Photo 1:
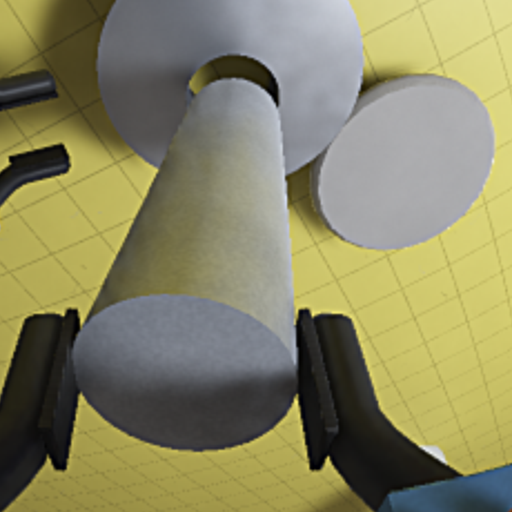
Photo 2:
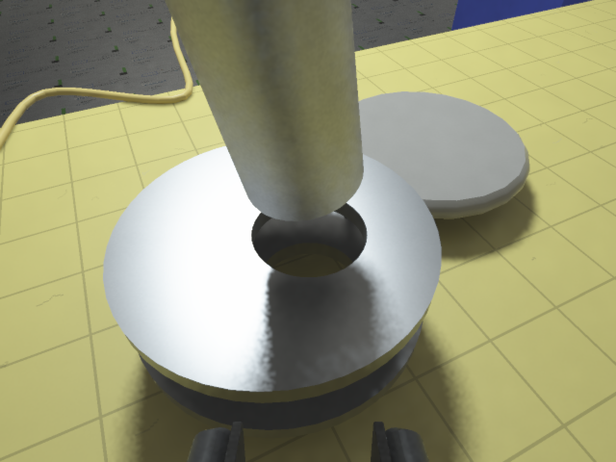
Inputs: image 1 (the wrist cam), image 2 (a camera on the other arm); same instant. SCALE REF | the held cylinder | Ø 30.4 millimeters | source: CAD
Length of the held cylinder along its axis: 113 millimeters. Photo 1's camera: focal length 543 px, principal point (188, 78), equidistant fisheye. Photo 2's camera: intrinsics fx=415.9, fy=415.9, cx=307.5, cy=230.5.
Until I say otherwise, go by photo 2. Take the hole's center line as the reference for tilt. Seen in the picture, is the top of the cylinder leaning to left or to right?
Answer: left
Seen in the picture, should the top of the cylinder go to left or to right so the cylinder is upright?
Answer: right
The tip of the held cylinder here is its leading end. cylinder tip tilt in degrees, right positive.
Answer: 9
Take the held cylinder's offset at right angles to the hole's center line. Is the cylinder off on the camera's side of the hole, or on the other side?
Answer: the camera's side
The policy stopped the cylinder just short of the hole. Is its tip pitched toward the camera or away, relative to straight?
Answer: Its tip is pitched away from the camera.
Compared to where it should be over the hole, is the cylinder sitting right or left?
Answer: left
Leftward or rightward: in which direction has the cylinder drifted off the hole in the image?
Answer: Leftward
